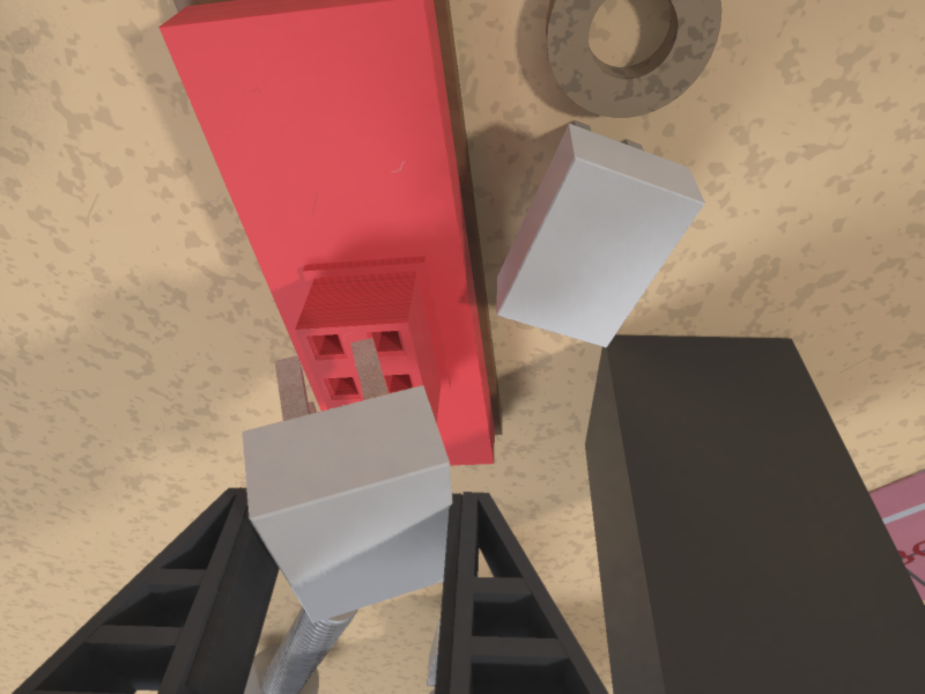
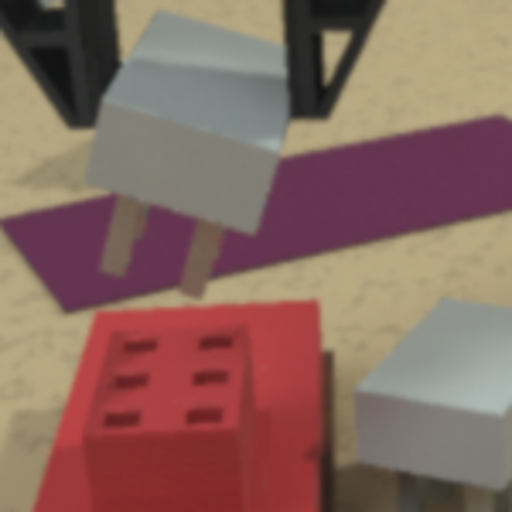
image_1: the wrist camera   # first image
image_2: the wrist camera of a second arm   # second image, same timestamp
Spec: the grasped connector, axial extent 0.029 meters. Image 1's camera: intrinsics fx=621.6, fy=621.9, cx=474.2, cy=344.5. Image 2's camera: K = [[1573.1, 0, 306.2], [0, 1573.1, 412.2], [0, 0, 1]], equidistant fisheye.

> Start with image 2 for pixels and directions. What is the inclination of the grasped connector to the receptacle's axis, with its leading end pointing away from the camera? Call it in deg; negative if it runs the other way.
10

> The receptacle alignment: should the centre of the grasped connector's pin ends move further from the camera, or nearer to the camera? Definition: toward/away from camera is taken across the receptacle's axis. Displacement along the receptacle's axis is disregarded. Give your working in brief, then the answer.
Image 2: leading end at (168, 241), receptacle at (169, 376)
Image 1: leading end at (339, 401), receptacle at (370, 387)
Let g be the gap along the axis, d the offset away from image 2's camera, and s the offset to the right in image 2
s ≈ 2.1 mm
In image 2 it looks 20.6 mm out along the axis: 0.89 g + 0.45 d = 20.6
In image 1 it looks 3.5 mm out along the axis: 0.74 g - 0.58 d - 0.33 s = 3.5
Solving: g = 16.3 mm, d = 13.6 mm
So: nearer

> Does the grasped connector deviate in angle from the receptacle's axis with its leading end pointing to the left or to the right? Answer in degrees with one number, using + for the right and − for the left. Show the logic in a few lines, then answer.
Leading end at (168, 241)
20 mm back along its center line: (199, 128)
If it were straight, that would be at (155, 118)
The difference has a component of 42.1 px to the right
At about 6.75 px/mm, that's 42.1 / 6.75 = 6.2 mm
Its tail end leans asin(6.2 / 20) = 18° that way, so its leading end points to the left
So: -18

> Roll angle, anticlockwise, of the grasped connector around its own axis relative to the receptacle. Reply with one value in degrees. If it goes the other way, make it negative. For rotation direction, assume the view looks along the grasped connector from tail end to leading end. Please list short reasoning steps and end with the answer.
Across its leading end, its midline runs from (120, 227) to (217, 256)
Matched to the receptacle, that would run from (119, 229) to (217, 254)
So it's rolled about 5° clockwise
So: -5
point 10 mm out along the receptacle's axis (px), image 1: (362, 424)
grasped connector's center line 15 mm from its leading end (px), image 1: (354, 472)
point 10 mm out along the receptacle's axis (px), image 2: (162, 316)
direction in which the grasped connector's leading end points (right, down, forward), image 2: [-0.27, 0.78, 0.57]
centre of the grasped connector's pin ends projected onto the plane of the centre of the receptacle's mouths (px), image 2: (179, 336)
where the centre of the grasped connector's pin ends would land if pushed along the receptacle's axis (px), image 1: (355, 339)
